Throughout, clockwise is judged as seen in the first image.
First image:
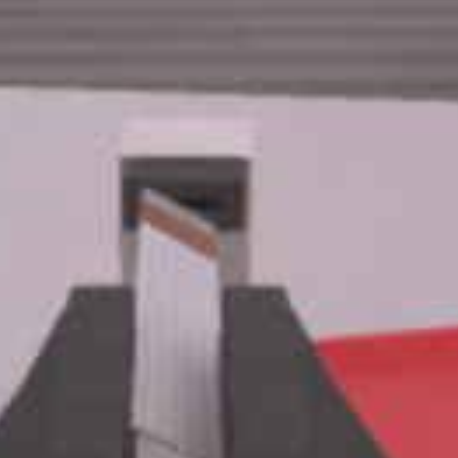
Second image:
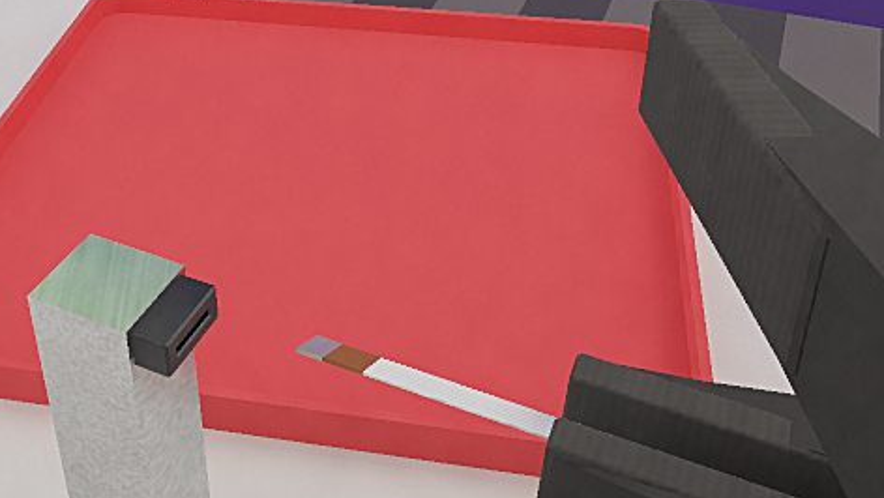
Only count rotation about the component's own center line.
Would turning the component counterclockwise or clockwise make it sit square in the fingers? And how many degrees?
30 degrees counterclockwise
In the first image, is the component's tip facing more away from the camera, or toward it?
Away
